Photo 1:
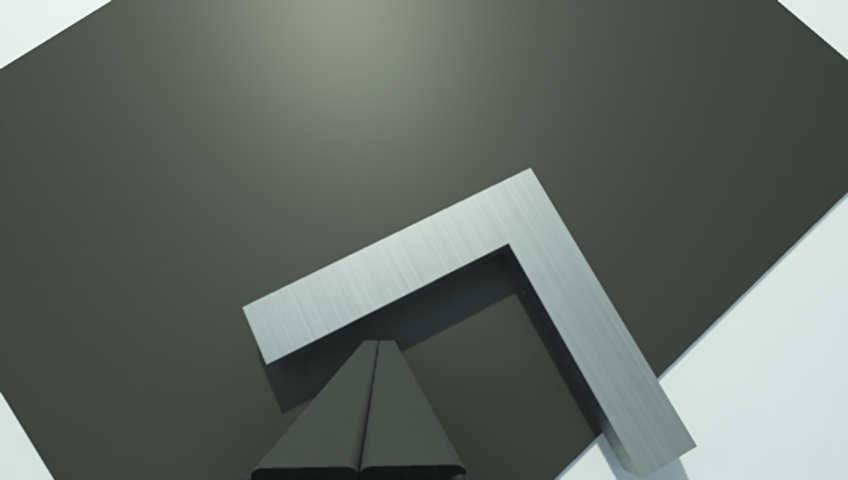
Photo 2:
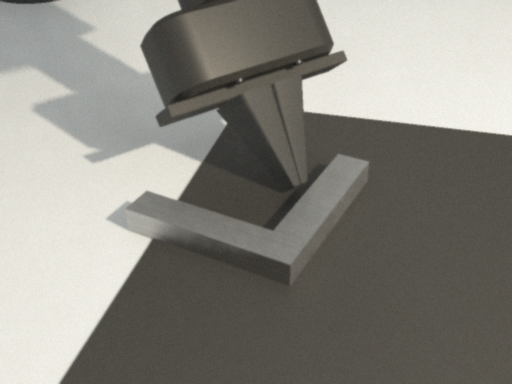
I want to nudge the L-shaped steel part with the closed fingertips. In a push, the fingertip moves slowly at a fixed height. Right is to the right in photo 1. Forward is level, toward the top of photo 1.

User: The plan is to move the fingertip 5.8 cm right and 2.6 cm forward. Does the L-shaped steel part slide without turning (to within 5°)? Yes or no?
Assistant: Yes

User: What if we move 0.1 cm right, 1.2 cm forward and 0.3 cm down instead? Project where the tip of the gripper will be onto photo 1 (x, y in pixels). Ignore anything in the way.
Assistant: (384, 311)

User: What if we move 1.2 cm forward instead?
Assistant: (381, 310)
